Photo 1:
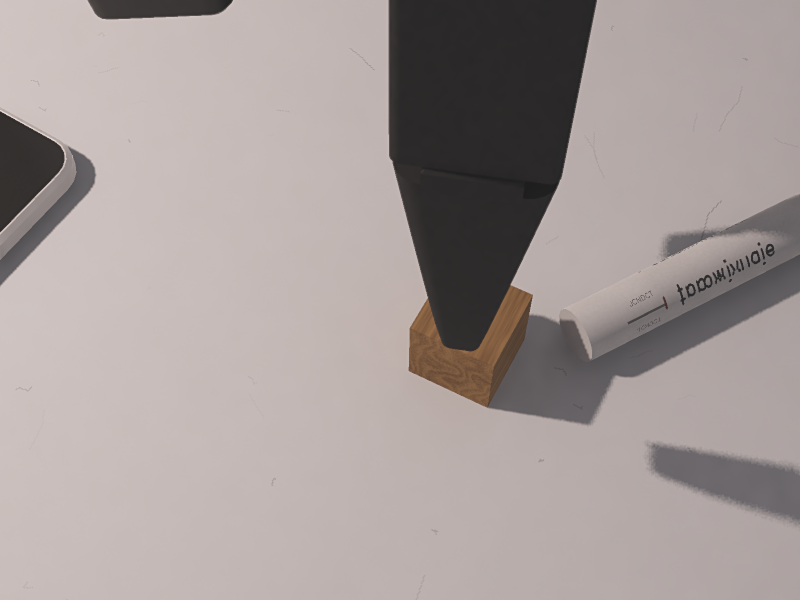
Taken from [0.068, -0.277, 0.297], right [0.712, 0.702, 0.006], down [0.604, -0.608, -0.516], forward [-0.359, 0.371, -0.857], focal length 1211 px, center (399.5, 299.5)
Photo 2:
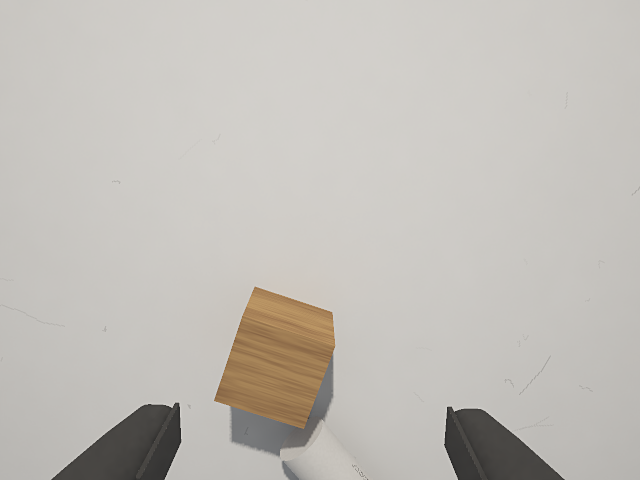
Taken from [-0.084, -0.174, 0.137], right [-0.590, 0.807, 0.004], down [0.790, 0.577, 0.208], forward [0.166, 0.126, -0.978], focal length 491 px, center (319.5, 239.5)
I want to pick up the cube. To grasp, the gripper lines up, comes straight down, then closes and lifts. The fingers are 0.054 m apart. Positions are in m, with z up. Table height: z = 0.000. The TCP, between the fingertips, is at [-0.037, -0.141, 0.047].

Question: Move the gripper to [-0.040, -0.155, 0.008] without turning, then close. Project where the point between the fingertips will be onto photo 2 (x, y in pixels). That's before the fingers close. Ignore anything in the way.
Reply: [277, 307]

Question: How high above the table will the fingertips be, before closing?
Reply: 0.008 m

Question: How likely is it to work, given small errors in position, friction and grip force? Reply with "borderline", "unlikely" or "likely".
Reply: borderline
